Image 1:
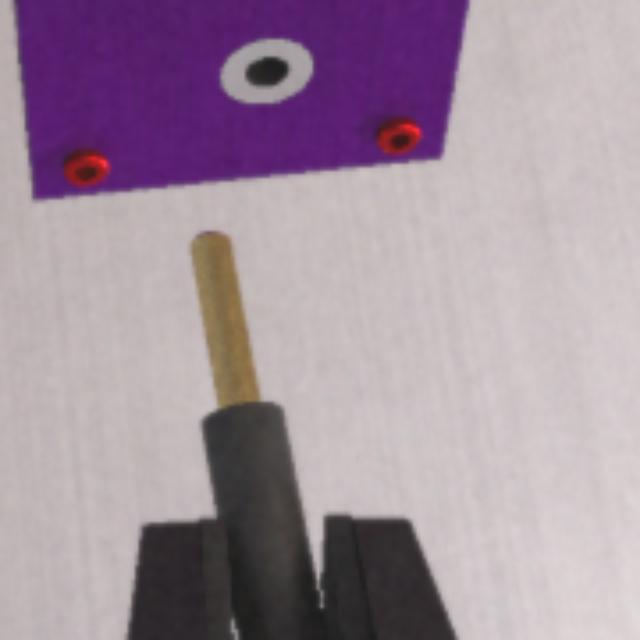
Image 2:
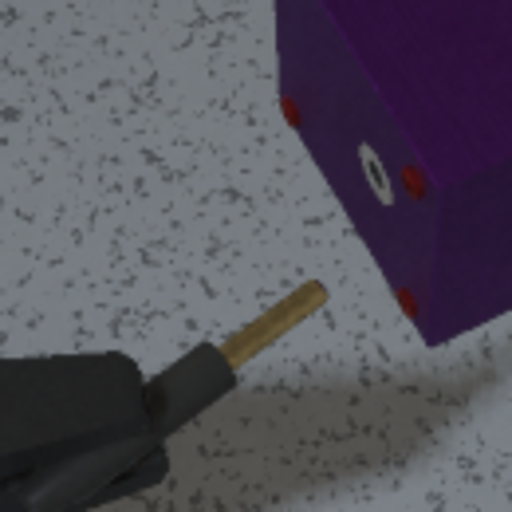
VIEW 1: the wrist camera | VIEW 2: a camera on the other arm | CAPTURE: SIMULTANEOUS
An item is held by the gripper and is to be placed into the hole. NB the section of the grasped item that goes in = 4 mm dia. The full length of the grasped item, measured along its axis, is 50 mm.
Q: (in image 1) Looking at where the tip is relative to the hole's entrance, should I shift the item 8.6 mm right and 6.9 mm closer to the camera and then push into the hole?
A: Not yet. Swing the item's back end 13° closer to the camera, pivoting on its tip. Then make that move, and push it straight in.
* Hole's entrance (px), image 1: (266, 71)
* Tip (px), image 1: (209, 237)
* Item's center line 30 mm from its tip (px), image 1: (266, 548)
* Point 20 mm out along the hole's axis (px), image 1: (304, 234)
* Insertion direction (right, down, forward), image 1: [-0.13, -0.73, 0.67]
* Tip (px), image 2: (321, 288)
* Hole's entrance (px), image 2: (376, 174)
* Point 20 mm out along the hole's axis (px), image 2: (244, 235)
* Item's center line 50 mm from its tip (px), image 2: (31, 503)
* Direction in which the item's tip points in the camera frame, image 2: [0.76, -0.60, 0.25]
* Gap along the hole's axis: 12.8 mm
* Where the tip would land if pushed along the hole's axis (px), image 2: (404, 249)
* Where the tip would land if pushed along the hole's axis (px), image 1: (190, 136)
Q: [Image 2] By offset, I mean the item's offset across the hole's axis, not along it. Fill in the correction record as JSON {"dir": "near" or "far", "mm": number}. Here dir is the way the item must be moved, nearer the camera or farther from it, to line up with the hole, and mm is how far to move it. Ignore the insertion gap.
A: {"dir": "near", "mm": 2.7}
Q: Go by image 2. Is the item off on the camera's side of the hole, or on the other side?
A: the other side
